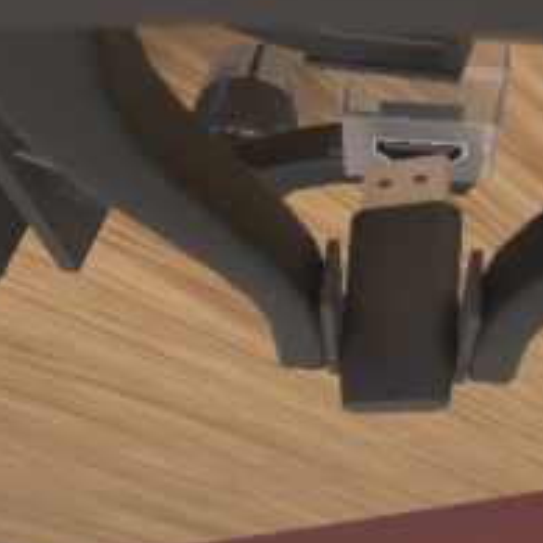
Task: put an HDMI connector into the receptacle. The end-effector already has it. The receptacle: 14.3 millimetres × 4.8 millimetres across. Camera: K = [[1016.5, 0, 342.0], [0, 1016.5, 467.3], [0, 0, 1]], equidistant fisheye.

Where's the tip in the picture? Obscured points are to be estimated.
(409, 164)
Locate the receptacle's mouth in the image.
(419, 152)
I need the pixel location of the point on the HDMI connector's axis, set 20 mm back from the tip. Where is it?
(402, 277)
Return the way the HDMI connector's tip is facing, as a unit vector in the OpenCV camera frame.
[0.07, -0.98, 0.20]
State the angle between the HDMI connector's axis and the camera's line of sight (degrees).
61
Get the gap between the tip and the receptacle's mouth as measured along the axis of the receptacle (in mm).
4.6
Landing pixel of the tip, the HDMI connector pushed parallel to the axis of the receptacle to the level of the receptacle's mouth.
(410, 143)
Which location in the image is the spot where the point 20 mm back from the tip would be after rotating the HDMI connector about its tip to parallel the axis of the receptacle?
(401, 267)
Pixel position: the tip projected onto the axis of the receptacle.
(418, 173)
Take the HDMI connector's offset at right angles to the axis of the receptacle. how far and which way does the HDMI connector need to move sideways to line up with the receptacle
1.6 mm right
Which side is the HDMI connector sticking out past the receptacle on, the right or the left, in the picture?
left
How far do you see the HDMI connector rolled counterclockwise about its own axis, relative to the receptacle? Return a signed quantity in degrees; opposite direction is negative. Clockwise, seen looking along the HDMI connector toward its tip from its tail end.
22
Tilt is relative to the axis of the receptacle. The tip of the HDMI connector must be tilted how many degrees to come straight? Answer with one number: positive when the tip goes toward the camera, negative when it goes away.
-9°
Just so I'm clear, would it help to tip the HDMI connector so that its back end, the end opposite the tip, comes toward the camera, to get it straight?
Yes
